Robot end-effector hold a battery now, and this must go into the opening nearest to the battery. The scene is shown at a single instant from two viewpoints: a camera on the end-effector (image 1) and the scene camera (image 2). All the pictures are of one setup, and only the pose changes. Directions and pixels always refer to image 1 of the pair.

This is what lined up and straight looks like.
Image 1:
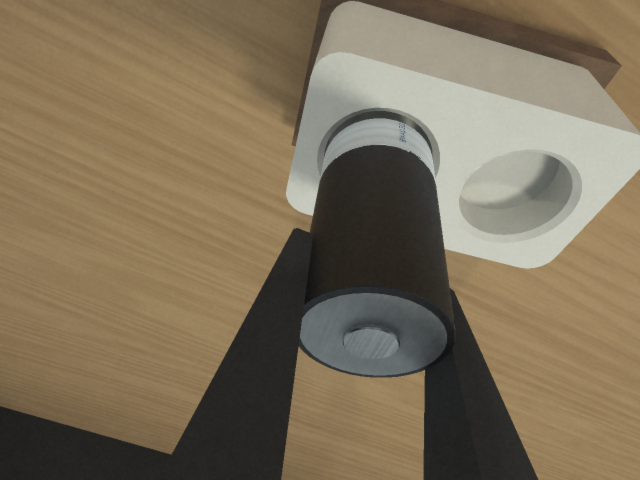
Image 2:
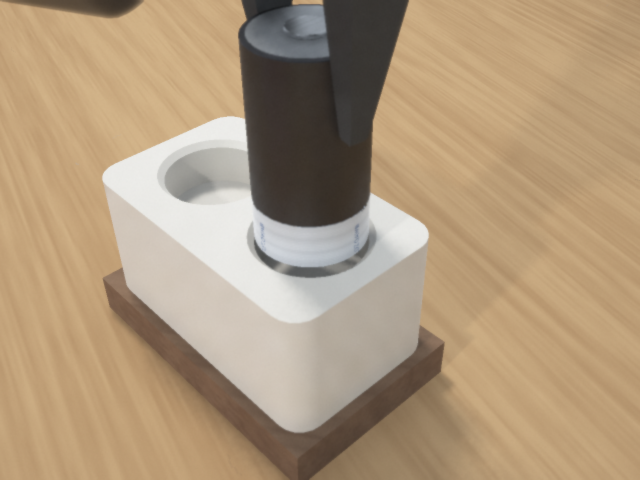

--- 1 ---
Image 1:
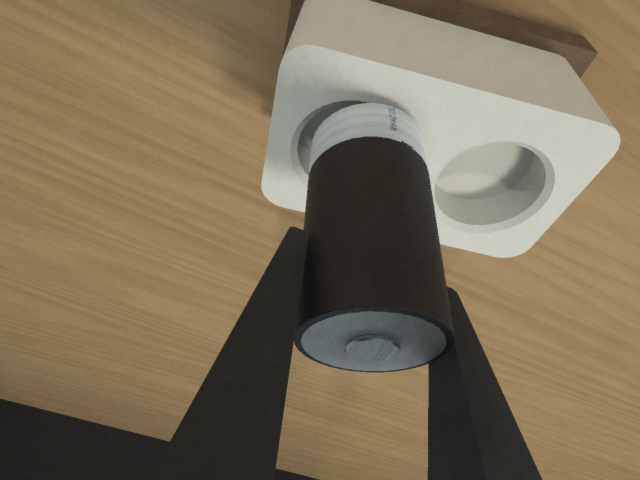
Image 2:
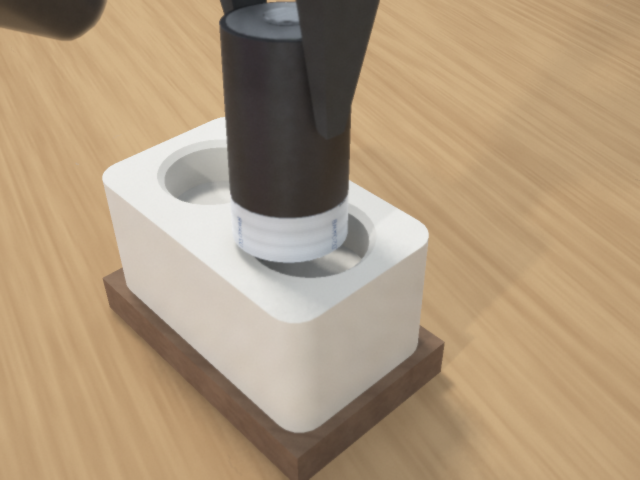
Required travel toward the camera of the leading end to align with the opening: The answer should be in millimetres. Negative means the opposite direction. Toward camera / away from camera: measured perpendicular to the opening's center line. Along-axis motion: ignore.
-4

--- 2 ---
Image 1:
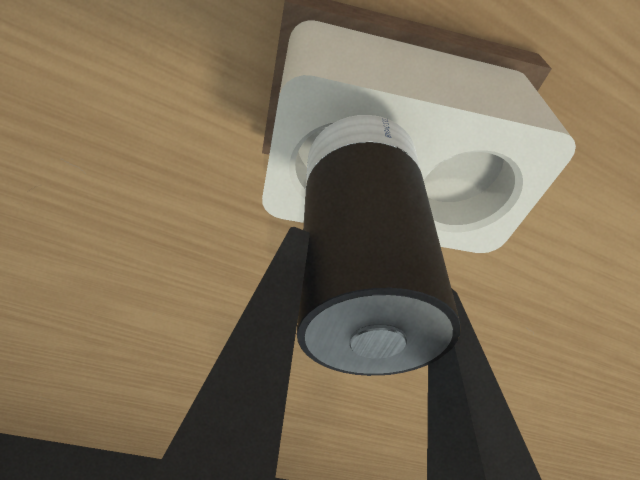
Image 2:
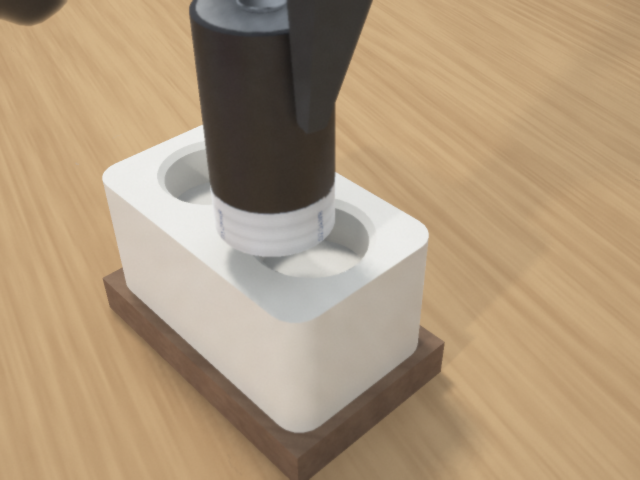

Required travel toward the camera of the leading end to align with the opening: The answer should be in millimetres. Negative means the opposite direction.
-10

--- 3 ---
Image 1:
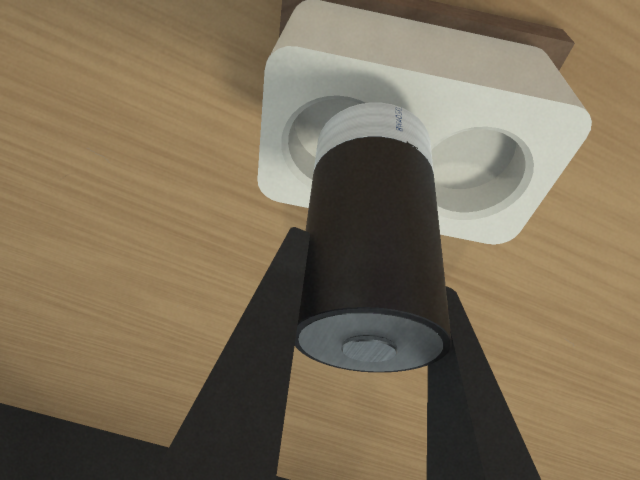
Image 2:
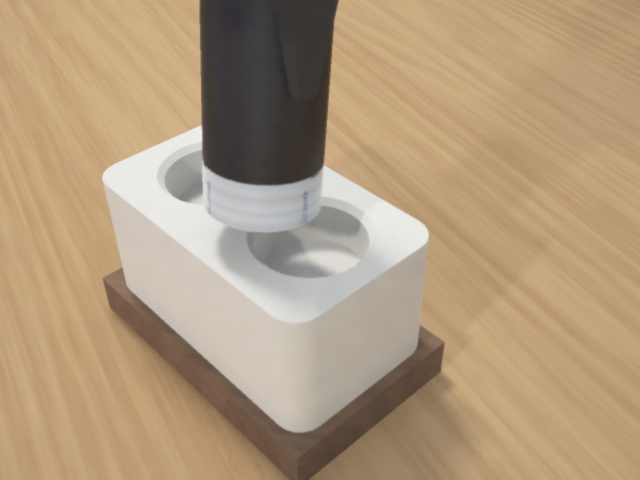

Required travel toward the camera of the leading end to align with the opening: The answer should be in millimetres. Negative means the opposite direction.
-8

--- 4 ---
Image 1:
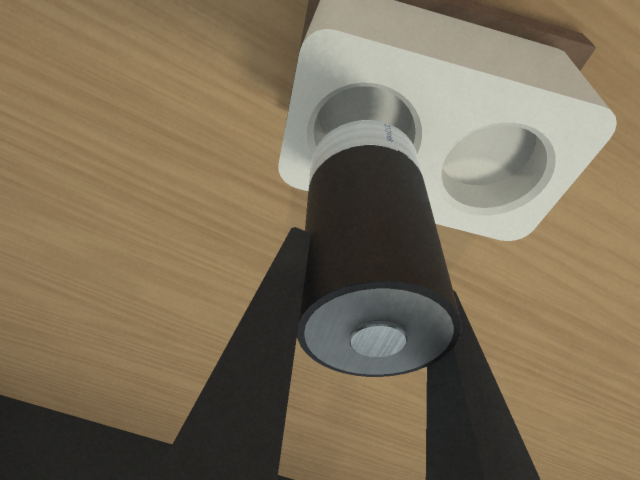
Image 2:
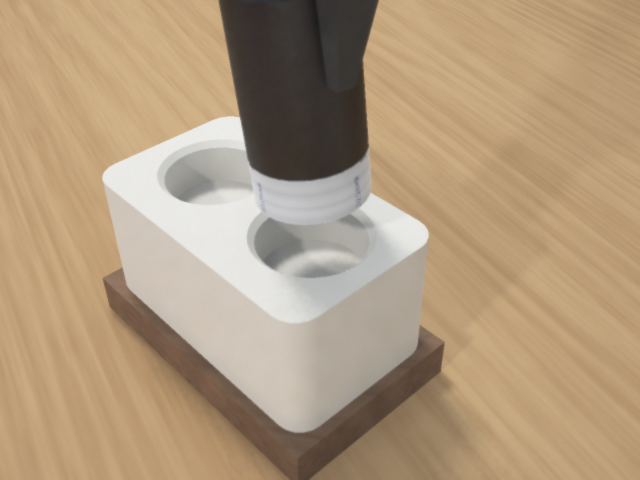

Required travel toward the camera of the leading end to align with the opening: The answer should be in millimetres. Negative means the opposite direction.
2

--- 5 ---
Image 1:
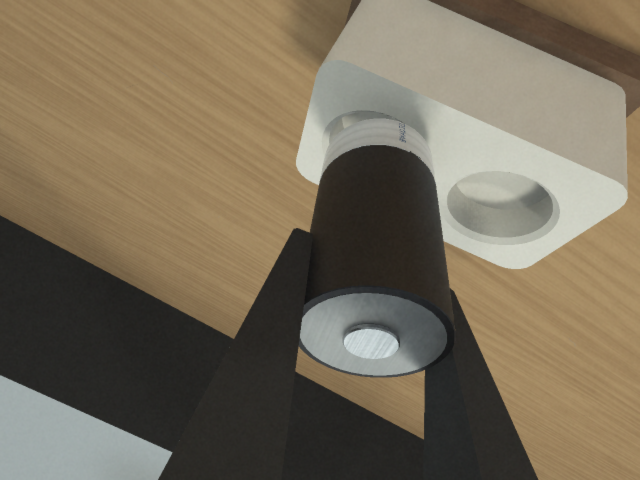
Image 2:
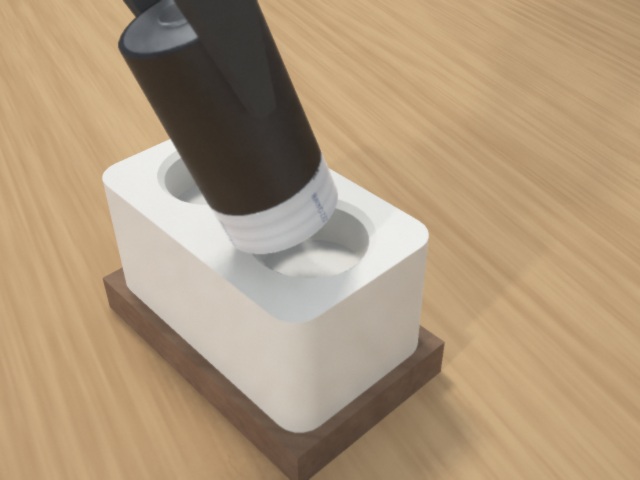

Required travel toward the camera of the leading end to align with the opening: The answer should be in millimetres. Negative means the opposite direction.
-9
